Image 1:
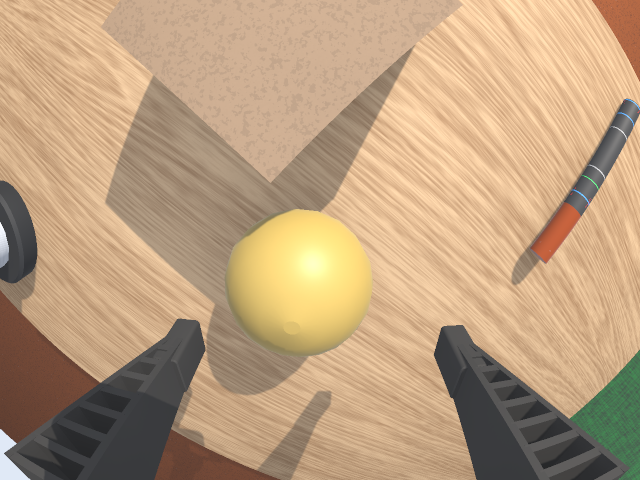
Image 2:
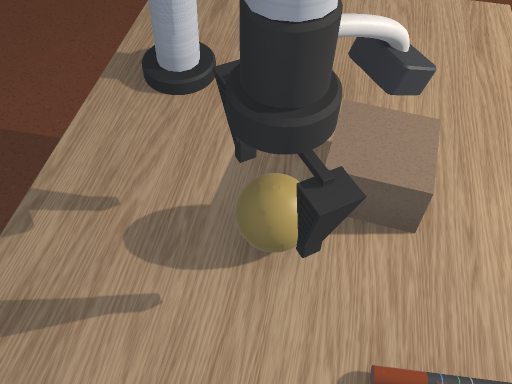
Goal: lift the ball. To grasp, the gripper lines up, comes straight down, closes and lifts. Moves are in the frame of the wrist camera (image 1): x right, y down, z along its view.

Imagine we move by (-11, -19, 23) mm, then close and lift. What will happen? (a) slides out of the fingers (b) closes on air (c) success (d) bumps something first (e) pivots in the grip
c

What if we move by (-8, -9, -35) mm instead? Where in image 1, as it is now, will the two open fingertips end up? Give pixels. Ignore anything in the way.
(140, 337) and (454, 350)

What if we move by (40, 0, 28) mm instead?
(301, 322) and (485, 318)
